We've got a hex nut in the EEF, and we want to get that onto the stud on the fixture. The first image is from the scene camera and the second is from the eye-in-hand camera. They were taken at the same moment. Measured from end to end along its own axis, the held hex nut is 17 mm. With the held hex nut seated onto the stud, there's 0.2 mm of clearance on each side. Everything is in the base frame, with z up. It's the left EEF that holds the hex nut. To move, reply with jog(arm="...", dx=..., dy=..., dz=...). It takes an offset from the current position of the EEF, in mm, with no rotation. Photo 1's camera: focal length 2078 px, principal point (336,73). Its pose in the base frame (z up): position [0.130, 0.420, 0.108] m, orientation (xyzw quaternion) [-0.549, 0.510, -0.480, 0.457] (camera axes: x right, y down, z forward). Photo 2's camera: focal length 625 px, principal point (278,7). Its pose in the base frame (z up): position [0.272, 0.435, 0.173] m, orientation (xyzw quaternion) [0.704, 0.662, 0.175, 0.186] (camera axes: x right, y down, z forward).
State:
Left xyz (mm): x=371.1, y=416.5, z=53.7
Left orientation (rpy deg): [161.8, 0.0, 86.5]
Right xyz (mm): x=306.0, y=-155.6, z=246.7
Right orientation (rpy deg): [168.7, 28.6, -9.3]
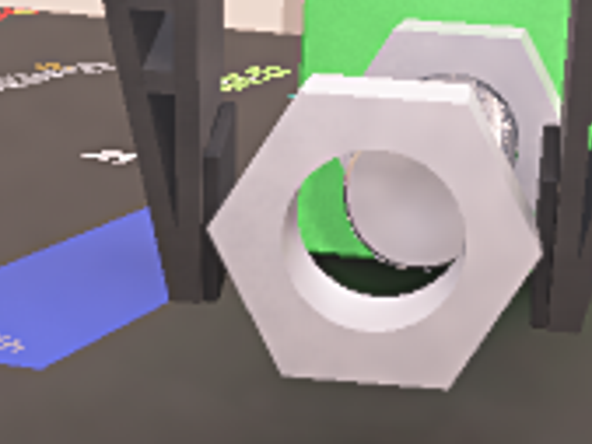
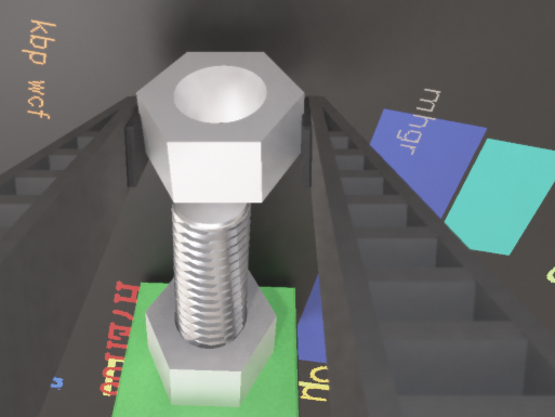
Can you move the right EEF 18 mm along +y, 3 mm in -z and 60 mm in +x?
jog(arm="right", dx=60.0, dy=18.0, dz=-3.0)
